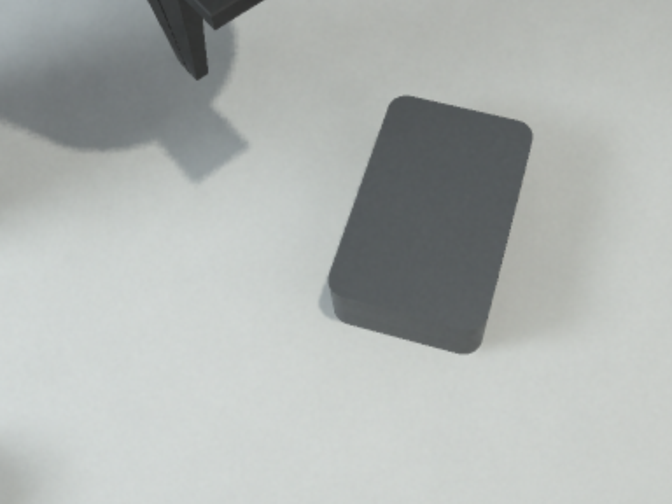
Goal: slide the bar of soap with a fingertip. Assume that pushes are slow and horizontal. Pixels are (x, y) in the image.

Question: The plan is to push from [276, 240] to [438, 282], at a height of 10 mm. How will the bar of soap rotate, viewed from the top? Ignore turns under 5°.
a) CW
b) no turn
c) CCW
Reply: c
